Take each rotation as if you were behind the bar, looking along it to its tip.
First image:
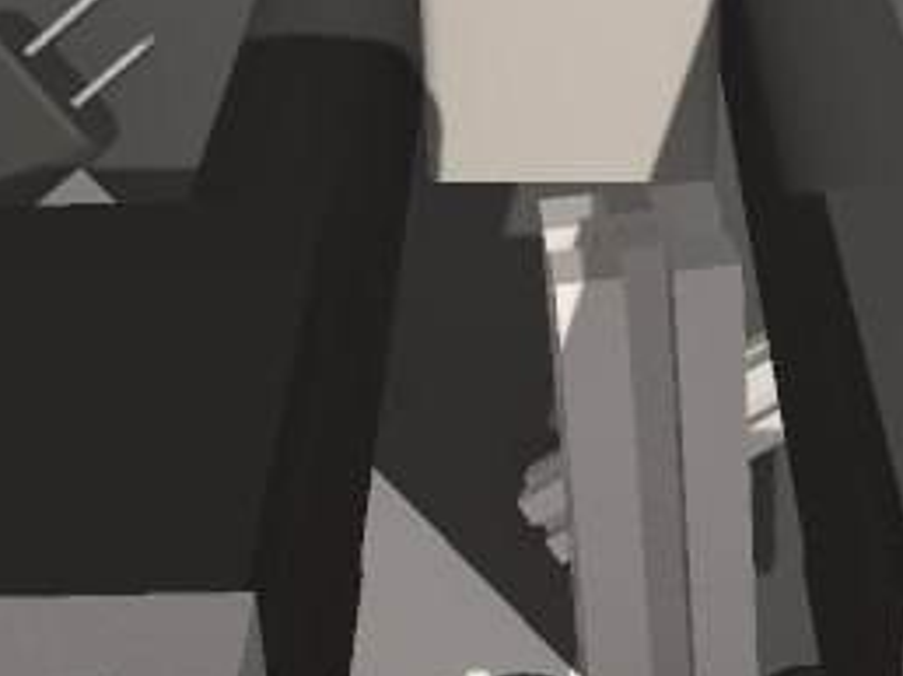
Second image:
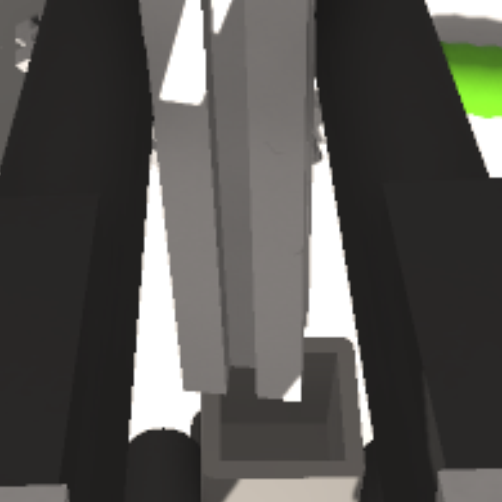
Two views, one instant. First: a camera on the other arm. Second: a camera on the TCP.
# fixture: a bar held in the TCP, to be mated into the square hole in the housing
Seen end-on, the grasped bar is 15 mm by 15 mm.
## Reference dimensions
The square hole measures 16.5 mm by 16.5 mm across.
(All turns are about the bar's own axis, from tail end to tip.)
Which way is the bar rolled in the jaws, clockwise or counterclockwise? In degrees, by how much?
8° clockwise
